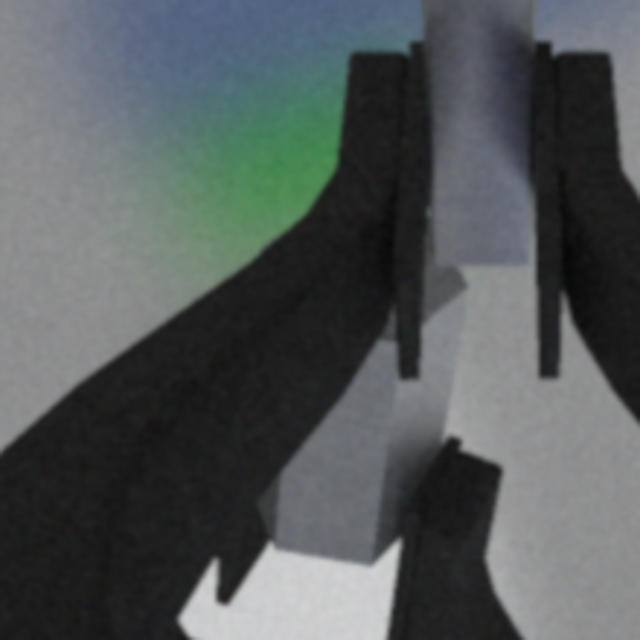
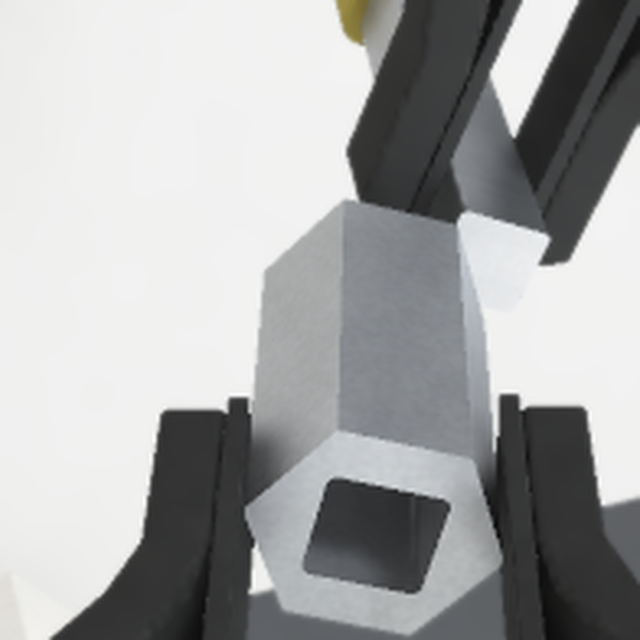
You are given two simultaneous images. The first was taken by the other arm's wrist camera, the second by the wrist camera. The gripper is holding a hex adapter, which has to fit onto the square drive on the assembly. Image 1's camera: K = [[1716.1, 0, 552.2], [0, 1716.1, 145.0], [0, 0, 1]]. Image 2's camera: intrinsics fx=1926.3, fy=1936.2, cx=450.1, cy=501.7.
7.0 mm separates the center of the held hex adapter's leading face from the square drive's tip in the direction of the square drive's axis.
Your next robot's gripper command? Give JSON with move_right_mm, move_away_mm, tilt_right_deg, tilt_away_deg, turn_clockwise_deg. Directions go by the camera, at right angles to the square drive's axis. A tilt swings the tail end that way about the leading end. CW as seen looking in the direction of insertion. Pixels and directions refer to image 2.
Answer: {"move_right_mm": 11.1, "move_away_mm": 4.7, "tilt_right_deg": 6, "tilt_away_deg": 4, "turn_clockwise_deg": 7}
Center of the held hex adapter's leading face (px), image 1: (364, 266)
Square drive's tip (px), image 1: (482, 231)
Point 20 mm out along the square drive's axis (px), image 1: (483, 374)
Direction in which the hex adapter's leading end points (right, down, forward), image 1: [0.15, -0.76, -0.64]
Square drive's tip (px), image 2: (488, 263)
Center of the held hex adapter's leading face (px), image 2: (375, 294)
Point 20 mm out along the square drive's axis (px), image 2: (525, 385)
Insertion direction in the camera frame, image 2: [-0.15, -0.63, 0.76]
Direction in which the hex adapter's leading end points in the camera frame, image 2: [-0.03, -0.61, 0.79]
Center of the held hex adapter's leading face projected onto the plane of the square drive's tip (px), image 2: (366, 254)
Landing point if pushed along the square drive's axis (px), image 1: (360, 213)
